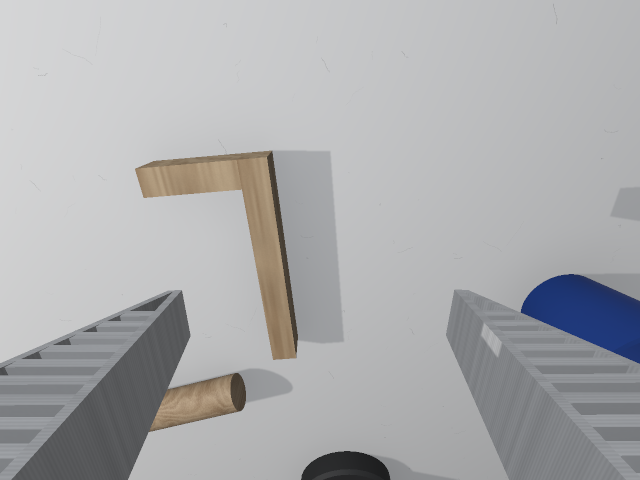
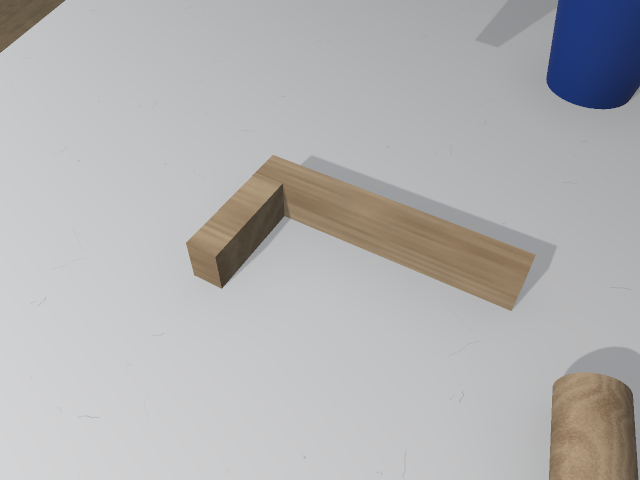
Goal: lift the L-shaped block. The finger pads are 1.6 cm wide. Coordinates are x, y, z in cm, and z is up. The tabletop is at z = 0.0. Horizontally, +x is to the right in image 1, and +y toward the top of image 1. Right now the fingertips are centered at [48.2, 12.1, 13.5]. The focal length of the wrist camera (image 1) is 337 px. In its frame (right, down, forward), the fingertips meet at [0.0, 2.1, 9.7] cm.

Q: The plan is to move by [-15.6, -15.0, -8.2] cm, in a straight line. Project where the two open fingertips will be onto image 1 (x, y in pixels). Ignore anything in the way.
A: [36, 422] and [147, 422]

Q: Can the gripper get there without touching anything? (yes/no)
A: yes

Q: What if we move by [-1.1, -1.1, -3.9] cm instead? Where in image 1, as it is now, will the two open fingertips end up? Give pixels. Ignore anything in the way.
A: [198, 278] and [384, 278]

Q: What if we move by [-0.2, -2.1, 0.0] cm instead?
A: [189, 368] and [432, 367]

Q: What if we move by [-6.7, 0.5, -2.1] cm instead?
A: [5, 265] and [231, 265]

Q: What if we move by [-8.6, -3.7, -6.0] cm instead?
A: [68, 302] and [222, 301]

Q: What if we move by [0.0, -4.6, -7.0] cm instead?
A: [247, 306] and [389, 305]

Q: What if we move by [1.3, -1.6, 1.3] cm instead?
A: [228, 390] and [506, 389]

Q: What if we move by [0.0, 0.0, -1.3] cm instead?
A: [201, 289] and [435, 288]

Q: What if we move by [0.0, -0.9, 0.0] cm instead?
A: [191, 337] and [445, 336]
